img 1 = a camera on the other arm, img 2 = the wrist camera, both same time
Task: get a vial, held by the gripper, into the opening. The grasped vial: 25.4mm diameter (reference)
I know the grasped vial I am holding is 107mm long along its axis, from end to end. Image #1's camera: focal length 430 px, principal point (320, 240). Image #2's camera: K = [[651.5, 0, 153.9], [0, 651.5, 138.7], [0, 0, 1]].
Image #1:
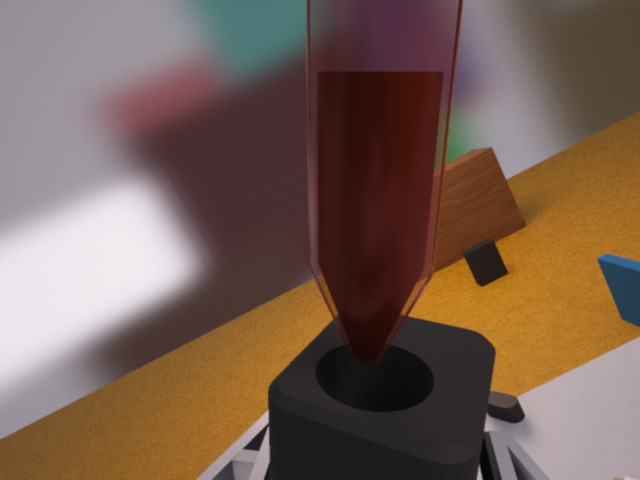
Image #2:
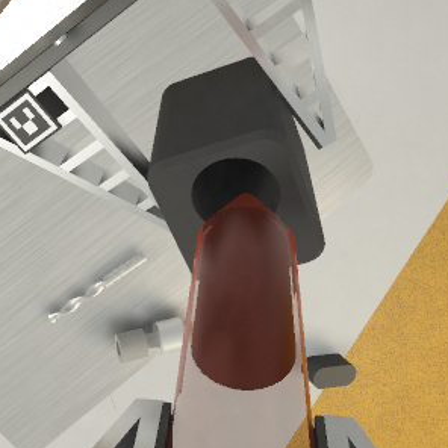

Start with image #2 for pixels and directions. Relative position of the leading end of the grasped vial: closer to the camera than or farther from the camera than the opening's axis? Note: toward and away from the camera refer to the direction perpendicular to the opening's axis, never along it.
farther
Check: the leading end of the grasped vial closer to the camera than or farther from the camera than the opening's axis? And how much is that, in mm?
1.1 mm farther
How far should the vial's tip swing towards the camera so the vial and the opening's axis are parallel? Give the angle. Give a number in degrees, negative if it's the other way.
4
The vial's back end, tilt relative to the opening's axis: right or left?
left
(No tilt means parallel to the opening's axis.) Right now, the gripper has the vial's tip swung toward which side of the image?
Right
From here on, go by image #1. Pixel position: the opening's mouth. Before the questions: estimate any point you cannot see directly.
(373, 372)
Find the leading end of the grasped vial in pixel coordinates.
(365, 356)
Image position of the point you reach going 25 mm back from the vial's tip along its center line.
(370, 255)
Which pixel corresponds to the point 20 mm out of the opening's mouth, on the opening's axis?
(378, 288)
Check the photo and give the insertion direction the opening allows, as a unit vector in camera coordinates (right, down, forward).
[-0.01, 0.96, 0.29]
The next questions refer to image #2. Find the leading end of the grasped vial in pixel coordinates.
(246, 202)
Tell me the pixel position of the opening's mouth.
(235, 195)
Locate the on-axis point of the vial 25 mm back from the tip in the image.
(245, 253)
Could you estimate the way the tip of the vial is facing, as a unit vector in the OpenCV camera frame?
[0.14, -0.43, 0.89]
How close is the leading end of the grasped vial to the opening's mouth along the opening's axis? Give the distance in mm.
2.1 mm
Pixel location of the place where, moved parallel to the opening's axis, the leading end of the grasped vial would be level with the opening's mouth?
(246, 198)
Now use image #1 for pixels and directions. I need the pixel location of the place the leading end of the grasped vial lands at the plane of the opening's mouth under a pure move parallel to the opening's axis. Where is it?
(365, 364)
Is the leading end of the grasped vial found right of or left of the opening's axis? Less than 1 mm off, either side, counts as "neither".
left
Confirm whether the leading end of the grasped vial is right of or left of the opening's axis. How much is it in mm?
1.9 mm left
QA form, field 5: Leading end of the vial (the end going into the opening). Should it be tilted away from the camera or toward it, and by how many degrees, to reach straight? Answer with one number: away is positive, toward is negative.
-5°
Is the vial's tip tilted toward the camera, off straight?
No.
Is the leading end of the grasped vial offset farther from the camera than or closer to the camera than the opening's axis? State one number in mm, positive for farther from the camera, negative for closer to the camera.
2.6
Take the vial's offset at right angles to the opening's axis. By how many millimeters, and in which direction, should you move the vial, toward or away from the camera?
2.6 mm toward the camera
